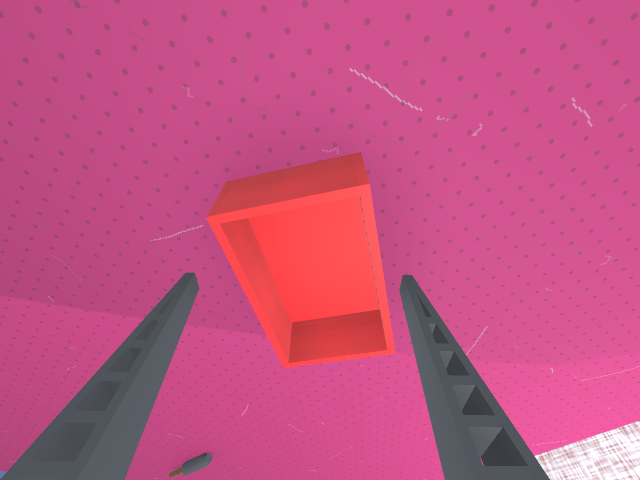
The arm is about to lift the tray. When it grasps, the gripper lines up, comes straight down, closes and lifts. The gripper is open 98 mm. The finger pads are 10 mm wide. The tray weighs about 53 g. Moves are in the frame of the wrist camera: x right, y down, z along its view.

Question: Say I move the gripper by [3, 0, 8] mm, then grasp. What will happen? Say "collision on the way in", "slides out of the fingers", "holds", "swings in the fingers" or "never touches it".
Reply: holds

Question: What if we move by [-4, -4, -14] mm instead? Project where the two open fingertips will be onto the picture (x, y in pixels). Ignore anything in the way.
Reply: [175, 276] and [399, 278]

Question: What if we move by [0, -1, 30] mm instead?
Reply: [217, 272] and [387, 273]
